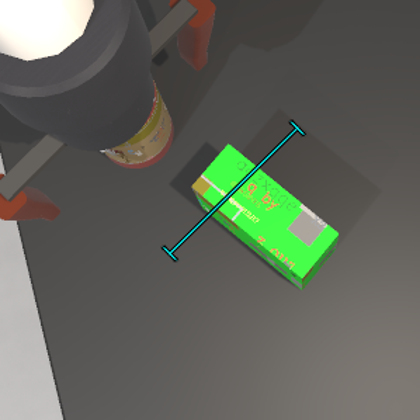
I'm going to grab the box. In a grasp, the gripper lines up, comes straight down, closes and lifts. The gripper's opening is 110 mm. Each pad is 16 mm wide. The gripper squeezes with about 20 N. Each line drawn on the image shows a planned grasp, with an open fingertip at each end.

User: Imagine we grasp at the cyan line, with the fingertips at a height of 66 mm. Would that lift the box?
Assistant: Yes
